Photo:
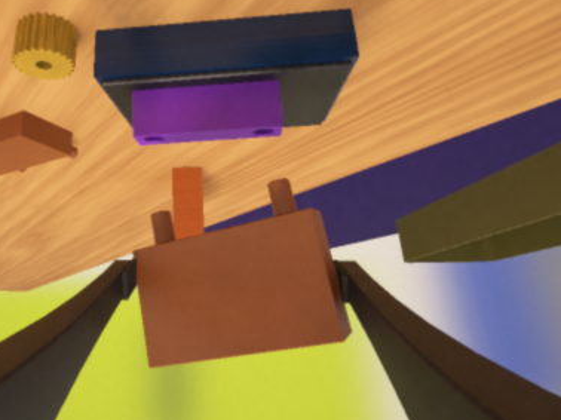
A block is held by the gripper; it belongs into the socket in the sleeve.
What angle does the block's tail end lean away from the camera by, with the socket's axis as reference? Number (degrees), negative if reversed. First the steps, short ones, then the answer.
If it were straight, the block would be seen about 81° from end-on
It's seen about 81° from end-on
Its tail end leans 81 - 81 = 0°
Answer: 0

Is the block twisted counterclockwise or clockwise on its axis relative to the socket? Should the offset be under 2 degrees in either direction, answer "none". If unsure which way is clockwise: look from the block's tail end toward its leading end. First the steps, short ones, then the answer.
Across its leading end, its midline runs from (151, 214) to (288, 178)
Matched to the socket, that would run from (142, 212) to (290, 182)
So it's rolled about 20° counterclockwise
Answer: counterclockwise

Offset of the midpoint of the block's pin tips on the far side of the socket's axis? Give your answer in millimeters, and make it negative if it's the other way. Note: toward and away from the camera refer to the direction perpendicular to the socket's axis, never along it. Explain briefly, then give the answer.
Leading end at (216, 197), socket at (208, 136)
Gap along the axis ≈ 28.0 mm
Pushed straight in, it lands at (211, 117)
Its miss has a component of 18.0 px towards the camera
Scale that way ≈ 0.78 px/mm
Offset = 18.0 / 0.78 = 23.1 mm
Answer: -23.1

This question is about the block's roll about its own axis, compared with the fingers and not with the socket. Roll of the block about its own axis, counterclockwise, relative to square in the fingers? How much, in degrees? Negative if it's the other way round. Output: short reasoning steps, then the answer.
Across its leading end, its midline runs from (151, 214) to (288, 178)
Square in the fingers, that would run from (142, 212) to (290, 182)
So it's rolled about 20° counterclockwise
Answer: +20

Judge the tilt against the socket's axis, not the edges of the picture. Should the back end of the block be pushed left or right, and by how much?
Left, 8°

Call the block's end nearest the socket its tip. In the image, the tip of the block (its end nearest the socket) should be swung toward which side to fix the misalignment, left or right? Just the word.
right
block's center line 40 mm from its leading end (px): (242, 324)
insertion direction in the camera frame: [-0.04, -0.95, 0.30]
